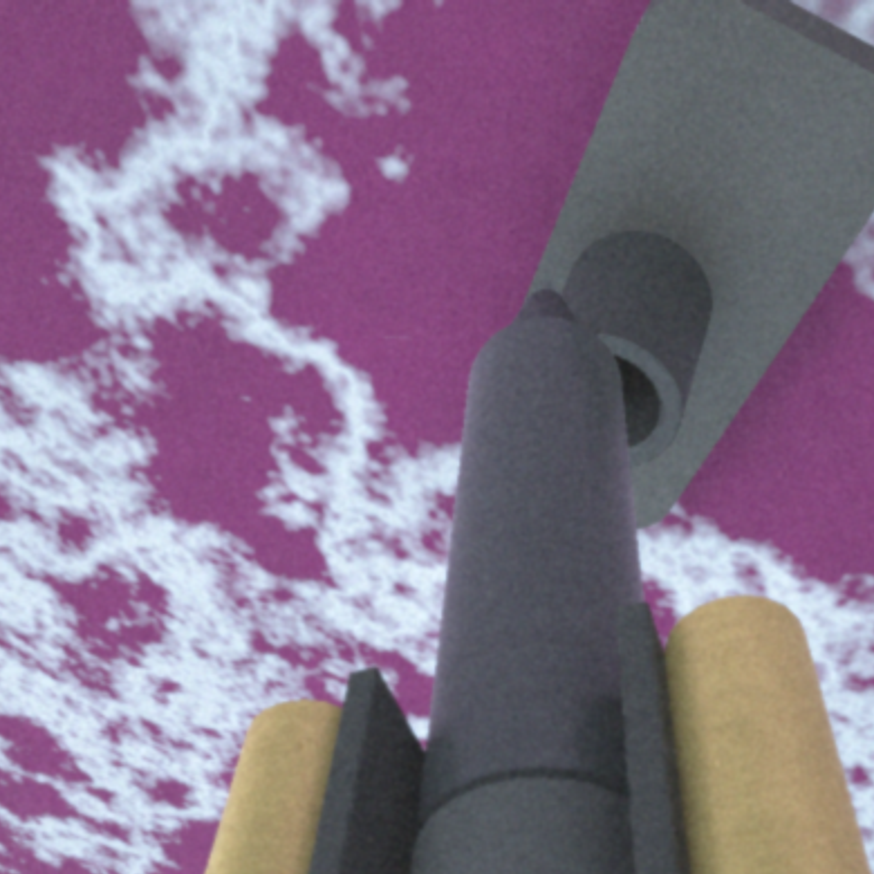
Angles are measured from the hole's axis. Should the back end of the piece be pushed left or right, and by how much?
Left, 11°
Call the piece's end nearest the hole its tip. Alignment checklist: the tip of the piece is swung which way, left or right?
left
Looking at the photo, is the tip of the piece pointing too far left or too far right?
It's pointing too far left.
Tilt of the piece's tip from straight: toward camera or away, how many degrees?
Away, 14°
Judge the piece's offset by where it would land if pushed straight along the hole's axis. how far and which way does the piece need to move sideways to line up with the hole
14.4 mm right
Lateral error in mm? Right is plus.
-14.4 mm
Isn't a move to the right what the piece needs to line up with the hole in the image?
Yes
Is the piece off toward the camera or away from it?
toward
